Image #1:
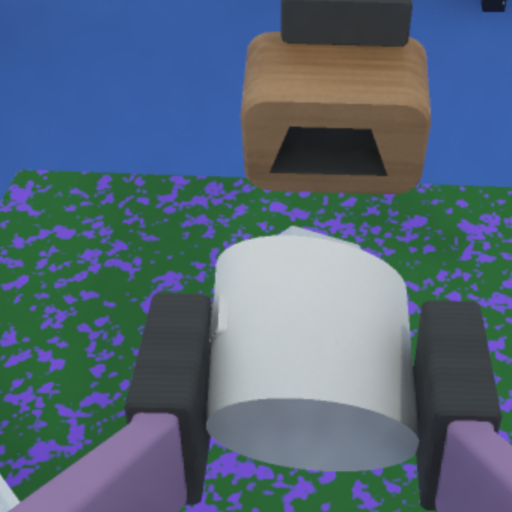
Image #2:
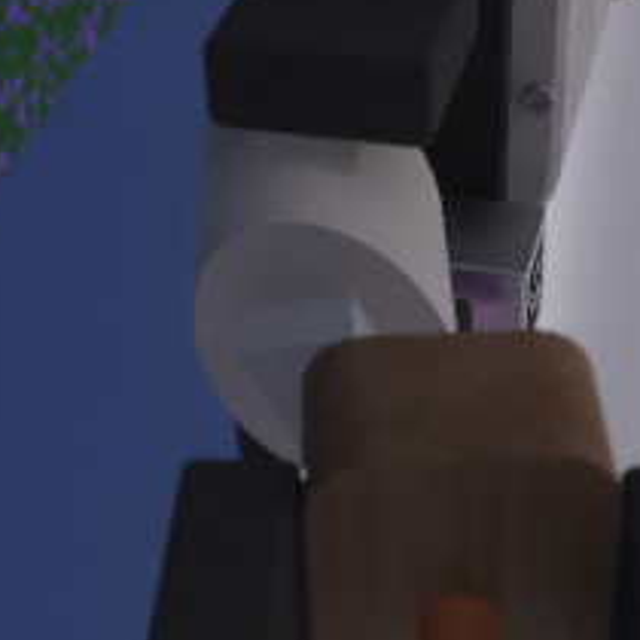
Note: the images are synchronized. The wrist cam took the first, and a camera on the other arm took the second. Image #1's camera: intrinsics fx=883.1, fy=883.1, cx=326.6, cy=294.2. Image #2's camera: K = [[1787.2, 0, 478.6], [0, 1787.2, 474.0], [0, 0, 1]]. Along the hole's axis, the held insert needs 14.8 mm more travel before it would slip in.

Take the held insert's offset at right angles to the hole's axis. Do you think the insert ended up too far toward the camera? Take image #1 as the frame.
No
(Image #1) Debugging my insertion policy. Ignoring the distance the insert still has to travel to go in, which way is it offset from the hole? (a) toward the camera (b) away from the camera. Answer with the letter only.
b
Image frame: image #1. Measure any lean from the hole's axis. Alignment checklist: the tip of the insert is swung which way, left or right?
left
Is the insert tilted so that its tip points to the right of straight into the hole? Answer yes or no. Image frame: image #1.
no
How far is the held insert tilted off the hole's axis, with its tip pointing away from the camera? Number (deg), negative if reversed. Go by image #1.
0
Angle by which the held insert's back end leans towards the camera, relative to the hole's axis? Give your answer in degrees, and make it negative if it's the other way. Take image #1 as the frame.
0
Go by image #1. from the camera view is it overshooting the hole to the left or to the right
to the left
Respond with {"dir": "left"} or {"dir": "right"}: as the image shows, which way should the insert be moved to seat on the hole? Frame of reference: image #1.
{"dir": "right"}
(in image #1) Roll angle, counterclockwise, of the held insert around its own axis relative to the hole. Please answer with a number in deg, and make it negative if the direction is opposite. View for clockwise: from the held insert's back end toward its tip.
-25
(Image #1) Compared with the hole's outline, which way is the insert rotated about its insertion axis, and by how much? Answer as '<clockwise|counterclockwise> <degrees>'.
clockwise 25
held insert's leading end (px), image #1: (313, 251)
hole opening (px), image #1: (329, 151)
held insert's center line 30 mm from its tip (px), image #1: (315, 411)
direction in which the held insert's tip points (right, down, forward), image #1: [-0.02, -0.82, 0.57]
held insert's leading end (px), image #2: (333, 406)
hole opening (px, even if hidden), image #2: (442, 489)
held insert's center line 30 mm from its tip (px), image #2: (326, 217)
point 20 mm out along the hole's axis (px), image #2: (426, 347)
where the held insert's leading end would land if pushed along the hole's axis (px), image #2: (338, 515)
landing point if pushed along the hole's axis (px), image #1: (315, 185)
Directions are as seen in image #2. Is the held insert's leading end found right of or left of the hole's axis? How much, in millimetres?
left, 8.8 mm
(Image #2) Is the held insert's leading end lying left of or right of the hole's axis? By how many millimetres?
left, 8.8 mm
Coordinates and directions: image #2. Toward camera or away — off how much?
1.9 mm away from the camera.
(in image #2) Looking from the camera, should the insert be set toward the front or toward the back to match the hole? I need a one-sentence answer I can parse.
It should be set toward the front.
